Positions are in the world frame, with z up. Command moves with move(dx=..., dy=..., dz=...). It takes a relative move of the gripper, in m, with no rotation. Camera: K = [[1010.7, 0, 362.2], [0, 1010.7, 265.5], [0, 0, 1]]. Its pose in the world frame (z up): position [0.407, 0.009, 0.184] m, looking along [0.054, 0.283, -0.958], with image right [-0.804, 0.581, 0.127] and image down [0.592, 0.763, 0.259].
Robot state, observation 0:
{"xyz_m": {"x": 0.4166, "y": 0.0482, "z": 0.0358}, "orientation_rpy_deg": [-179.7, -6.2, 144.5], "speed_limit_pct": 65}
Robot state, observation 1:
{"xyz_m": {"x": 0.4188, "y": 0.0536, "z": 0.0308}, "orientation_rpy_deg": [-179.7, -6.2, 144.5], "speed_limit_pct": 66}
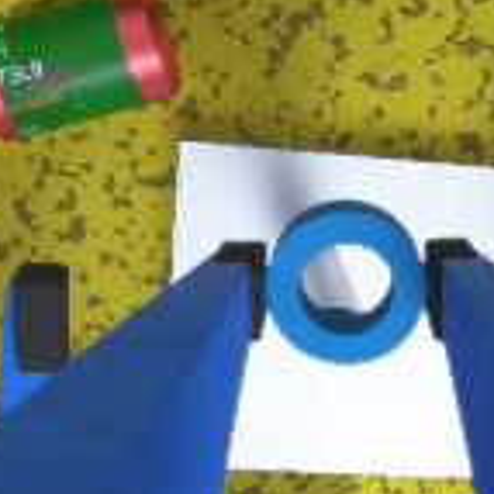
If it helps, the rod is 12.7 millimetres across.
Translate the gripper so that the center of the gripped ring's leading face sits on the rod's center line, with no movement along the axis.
move(dx=0.0088, dy=0.0099, dz=0.0000)
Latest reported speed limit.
66%
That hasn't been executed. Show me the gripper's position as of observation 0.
{"x": 0.4166, "y": 0.0482, "z": 0.0358}
